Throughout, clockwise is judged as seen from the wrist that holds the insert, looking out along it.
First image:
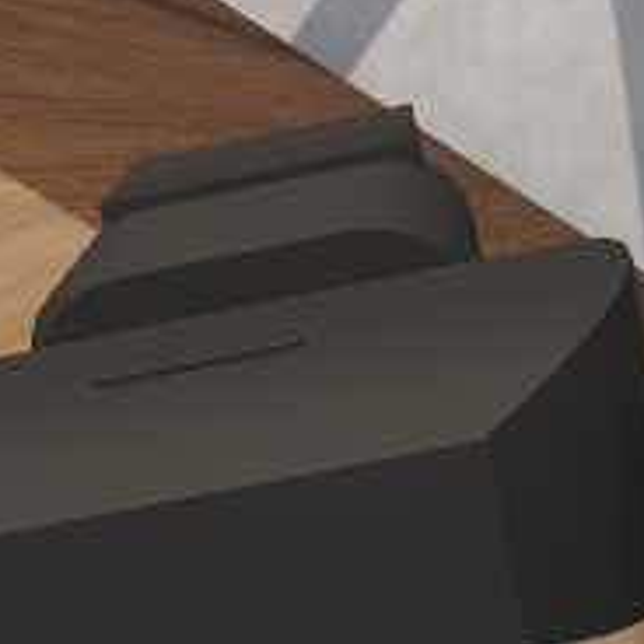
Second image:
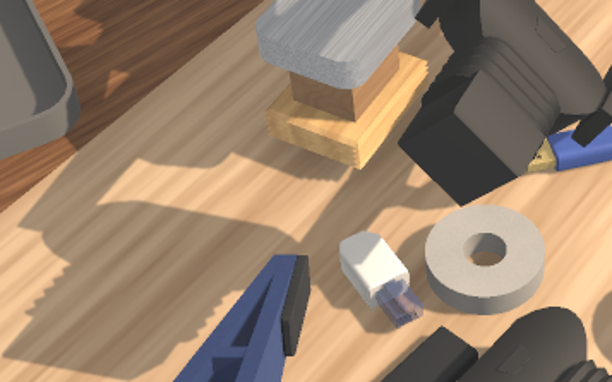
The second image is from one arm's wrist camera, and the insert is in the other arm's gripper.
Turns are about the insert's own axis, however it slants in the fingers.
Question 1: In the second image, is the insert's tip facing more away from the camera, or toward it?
Toward
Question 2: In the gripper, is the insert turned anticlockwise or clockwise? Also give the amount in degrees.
12.1 degrees anticlockwise
